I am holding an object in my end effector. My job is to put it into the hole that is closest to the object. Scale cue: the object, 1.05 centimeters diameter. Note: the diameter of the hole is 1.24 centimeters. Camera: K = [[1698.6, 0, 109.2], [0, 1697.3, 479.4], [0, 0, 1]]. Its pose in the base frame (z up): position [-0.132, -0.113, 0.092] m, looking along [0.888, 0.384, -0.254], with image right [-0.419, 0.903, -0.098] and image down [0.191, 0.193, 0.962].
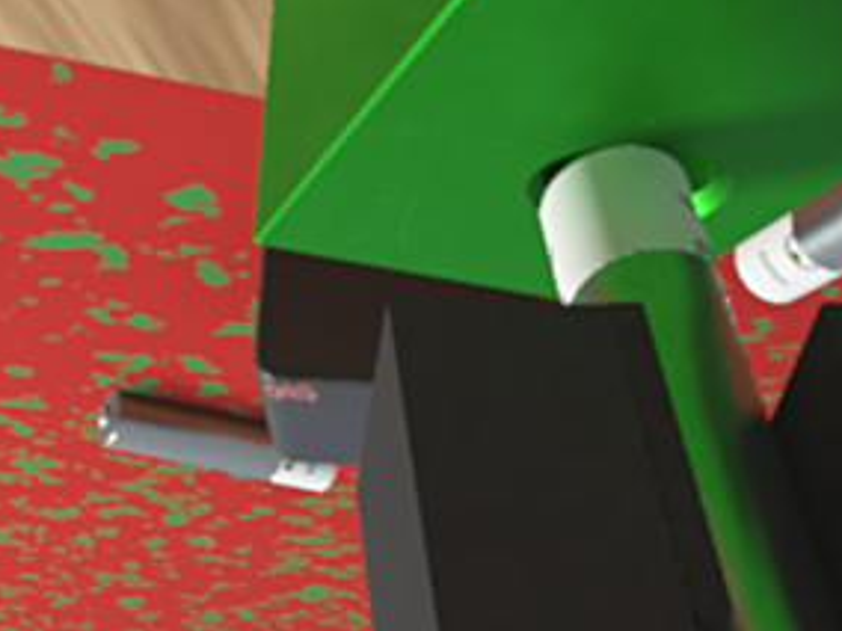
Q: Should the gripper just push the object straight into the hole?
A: No. Swing the object's back end 12° left and 24° away from the camera, pivoting on its tip. Shift the object 1.0 mm right and 3.2 mm away from the camera. Then guide it straight in.

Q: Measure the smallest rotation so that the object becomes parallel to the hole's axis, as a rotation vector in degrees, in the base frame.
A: [-6, 26, 0]

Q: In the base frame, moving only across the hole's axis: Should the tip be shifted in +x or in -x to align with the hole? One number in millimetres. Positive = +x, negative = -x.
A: 1.8

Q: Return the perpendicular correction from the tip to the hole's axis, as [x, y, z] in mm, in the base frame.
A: [1.8, 2.9, 0.0]
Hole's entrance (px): x=627, y=189
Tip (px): x=613, y=199
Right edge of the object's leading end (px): x=683, y=188
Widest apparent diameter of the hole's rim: 172 px
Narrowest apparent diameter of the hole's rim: 70 px
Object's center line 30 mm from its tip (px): x=706, y=514
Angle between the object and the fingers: 0°
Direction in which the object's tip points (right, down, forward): [0.00, -0.76, 0.65]
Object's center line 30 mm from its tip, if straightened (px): x=603, y=599
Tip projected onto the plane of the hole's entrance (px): x=613, y=171
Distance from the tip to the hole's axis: 3.4 mm
